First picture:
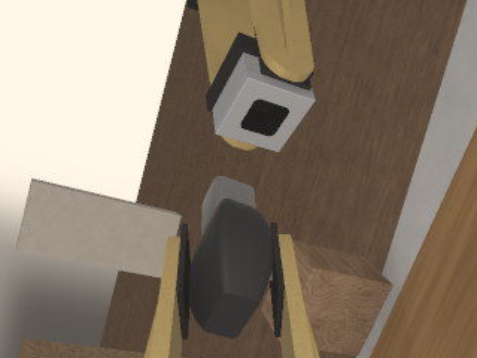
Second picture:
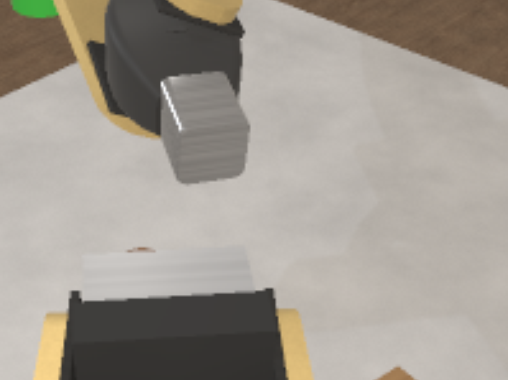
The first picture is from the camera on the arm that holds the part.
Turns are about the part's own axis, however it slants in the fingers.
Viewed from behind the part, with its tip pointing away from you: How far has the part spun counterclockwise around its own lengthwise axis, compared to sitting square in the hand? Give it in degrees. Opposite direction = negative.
-24

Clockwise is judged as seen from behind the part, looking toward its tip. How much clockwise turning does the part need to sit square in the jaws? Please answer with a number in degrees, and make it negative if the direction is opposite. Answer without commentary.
-24

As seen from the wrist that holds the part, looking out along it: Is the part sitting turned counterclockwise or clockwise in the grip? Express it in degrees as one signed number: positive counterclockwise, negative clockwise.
-24

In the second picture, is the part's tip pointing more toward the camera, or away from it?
Toward

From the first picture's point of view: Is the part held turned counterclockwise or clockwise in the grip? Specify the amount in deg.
Clockwise, 24°
